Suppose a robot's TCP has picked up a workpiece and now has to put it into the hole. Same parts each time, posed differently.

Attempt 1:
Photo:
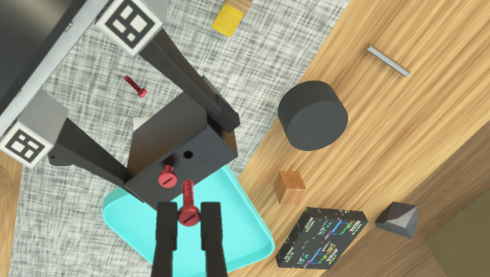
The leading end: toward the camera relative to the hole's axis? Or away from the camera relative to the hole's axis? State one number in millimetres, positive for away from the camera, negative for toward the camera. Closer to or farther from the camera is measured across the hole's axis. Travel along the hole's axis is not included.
-2.0
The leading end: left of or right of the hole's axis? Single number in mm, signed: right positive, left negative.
-0.2
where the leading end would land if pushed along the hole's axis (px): [187, 150]

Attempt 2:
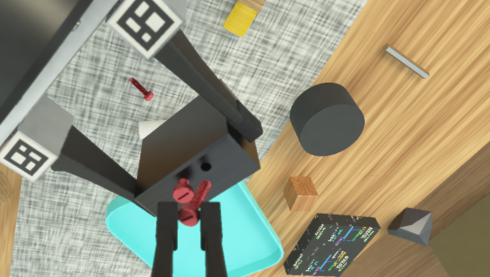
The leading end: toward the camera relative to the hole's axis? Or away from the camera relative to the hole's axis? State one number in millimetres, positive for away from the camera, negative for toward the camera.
+3.0
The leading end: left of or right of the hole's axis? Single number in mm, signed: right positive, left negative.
-0.3
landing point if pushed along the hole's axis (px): [205, 173]

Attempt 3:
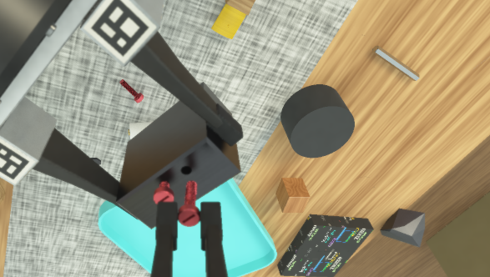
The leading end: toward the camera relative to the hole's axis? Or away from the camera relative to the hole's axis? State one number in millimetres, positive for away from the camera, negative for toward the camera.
+2.6
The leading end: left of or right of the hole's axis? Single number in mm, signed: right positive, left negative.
+2.0
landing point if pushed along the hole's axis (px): [191, 175]

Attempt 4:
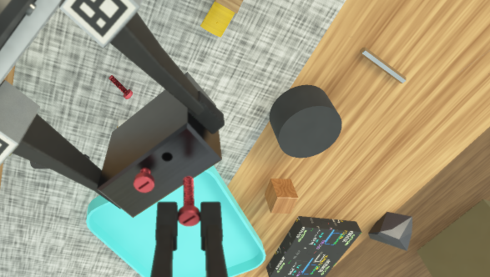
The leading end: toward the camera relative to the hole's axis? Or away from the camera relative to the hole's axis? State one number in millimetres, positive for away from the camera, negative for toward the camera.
+4.1
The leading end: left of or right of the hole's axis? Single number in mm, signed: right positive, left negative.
+8.2
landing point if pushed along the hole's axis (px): [188, 166]
